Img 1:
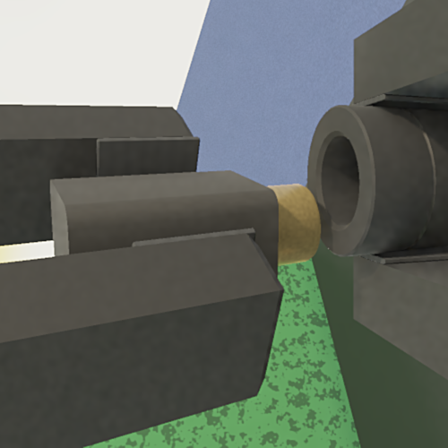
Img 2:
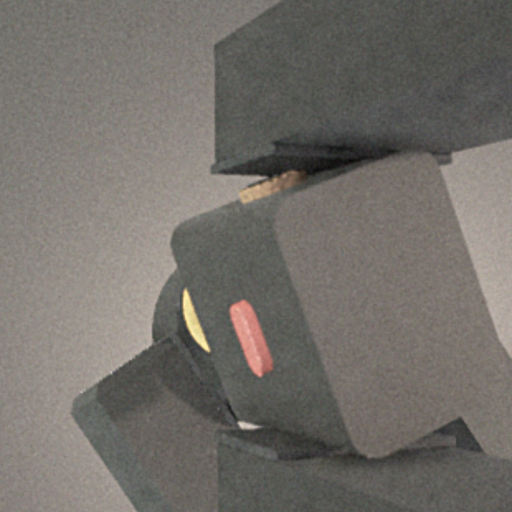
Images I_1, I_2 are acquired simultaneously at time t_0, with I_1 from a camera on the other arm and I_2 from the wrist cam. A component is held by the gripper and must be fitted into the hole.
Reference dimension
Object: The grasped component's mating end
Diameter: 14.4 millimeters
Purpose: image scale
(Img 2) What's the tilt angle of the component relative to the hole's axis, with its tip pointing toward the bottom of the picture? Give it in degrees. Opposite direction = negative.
-4

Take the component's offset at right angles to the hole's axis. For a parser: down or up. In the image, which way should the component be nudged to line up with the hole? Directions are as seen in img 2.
down

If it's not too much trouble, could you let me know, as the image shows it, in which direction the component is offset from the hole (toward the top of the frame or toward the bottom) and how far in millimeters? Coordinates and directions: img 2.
Toward the top of the frame, 3.9 mm

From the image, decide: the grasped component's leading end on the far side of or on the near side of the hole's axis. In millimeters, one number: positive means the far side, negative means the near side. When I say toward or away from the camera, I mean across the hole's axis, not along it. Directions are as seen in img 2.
-10.0

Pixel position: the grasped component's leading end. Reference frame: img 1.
[303, 222]

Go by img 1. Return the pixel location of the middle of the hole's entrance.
[335, 180]

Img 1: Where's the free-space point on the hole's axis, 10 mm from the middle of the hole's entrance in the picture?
[282, 182]

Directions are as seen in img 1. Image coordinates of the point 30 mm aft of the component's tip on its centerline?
[128, 242]

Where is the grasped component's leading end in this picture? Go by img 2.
[236, 302]

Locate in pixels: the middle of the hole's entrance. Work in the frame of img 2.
[303, 322]

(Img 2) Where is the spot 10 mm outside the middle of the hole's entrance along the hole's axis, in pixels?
[337, 317]

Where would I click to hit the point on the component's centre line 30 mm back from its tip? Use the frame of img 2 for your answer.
[349, 301]

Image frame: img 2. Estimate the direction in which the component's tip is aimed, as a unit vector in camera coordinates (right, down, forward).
[-0.41, 0.02, 0.91]

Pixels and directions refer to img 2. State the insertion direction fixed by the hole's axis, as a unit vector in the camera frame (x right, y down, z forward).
[-0.40, 0.10, 0.91]

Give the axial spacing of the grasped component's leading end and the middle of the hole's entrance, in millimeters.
3.2 mm

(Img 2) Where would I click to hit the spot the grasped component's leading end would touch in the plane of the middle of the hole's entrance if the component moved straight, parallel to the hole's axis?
[227, 304]

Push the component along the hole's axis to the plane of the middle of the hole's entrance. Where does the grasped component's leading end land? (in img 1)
[319, 221]

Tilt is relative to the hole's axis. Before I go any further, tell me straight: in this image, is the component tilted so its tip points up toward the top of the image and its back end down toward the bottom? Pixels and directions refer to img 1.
Yes

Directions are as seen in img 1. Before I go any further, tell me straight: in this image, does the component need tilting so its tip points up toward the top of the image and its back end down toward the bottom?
No
